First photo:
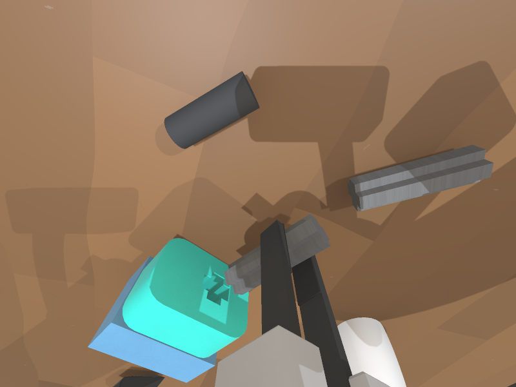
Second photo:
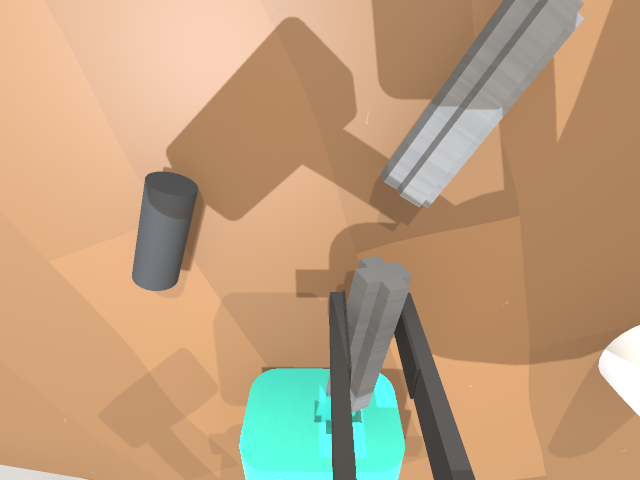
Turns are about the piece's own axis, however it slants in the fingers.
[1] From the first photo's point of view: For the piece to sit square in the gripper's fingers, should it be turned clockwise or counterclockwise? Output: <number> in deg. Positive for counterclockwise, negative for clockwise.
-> -26
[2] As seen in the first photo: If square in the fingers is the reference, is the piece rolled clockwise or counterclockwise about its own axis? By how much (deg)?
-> 26 degrees counterclockwise
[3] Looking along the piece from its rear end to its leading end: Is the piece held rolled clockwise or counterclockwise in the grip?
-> Counterclockwise
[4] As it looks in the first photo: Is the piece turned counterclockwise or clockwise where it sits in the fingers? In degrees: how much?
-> 26 degrees counterclockwise
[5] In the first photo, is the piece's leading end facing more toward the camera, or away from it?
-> Away
